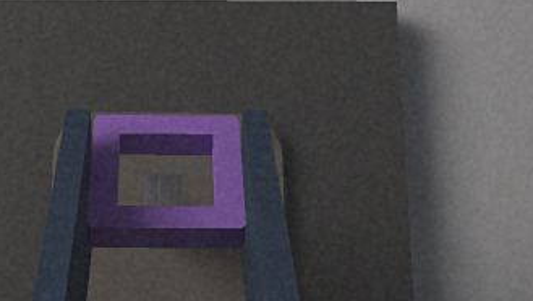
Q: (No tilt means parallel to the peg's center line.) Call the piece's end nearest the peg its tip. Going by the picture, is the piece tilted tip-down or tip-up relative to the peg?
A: tip-down

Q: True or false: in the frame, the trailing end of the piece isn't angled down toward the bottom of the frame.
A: True

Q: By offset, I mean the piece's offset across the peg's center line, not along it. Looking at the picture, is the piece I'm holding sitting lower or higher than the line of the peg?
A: lower

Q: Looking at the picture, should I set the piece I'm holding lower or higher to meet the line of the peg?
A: higher

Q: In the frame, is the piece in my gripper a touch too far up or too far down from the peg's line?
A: down
